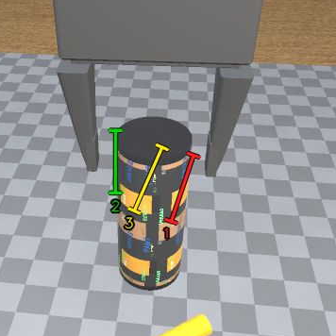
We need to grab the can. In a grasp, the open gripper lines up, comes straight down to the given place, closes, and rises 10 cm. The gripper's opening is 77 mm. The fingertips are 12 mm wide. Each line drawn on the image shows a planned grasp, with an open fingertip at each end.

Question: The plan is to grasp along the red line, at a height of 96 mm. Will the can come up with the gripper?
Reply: No.
